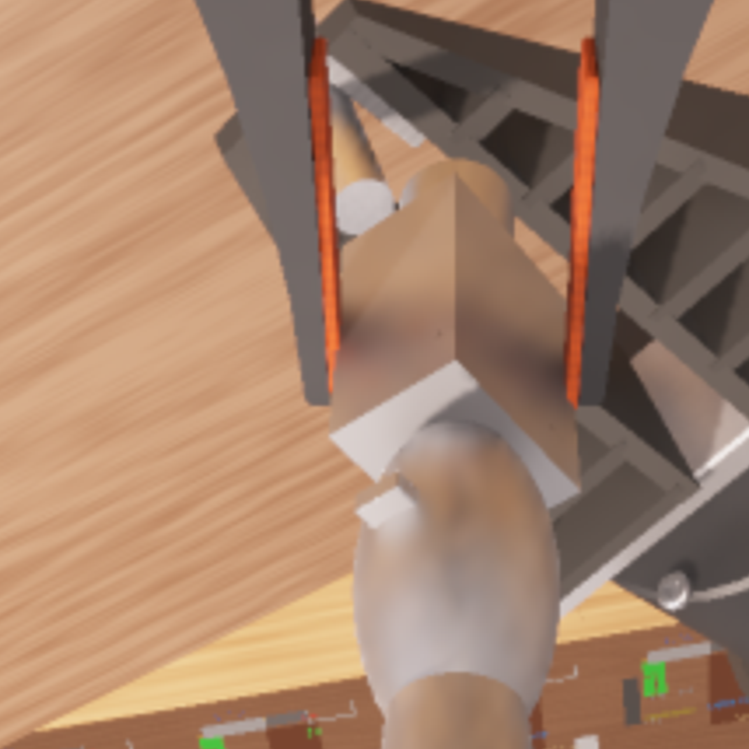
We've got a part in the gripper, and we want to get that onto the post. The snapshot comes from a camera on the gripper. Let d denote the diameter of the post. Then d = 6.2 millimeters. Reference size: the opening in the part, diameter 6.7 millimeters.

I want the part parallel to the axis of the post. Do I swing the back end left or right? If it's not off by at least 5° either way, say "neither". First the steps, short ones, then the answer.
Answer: Leading end at [456, 207]
50 mm back along its center line: [456, 574]
If it were straight, that would be at [622, 560]
The difference has a component of 156.7 px left
At about 12.83 px/mm, that's 156.7 / 12.83 = 12.2 mm
Its back end leans asin(12.2 / 50) = 14° that way, so its leading end points right
Answer: right
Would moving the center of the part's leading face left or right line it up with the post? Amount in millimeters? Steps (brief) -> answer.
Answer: Leading end at [456, 207], post at [363, 208]
Gap along the axis ≈ 3.0 mm
Pushed straight on, it lands at [448, 190]
Its miss has a component of 84.6 px right
Scale that way ≈ 10.27 px/mm
Offset = 84.6 / 10.27 = 8.2 mm
Answer: left, 8.2 mm
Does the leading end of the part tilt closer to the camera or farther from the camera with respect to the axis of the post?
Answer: farther
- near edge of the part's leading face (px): [437, 160]
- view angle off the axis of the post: 36°
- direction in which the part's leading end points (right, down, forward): [0.00, -0.74, 0.67]
